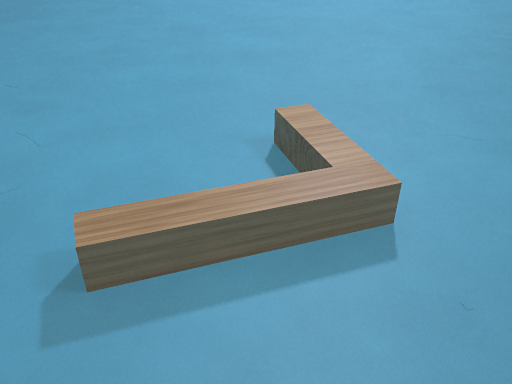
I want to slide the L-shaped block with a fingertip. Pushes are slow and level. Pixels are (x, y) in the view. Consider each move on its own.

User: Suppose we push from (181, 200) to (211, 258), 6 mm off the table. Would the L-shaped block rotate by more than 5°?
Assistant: Yes

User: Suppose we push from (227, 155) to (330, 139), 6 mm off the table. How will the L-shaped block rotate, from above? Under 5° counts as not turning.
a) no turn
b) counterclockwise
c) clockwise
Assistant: c

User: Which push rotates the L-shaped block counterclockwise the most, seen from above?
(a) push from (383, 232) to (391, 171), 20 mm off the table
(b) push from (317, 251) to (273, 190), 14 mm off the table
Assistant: (a)

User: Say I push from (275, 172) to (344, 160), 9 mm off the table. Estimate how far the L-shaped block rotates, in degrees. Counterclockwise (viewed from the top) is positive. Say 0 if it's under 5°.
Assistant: -8

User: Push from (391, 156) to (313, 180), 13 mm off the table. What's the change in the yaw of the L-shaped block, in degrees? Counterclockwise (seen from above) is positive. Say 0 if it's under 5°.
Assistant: 0

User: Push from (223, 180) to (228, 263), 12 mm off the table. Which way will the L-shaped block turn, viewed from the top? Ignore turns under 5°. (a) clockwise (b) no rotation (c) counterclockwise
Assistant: c
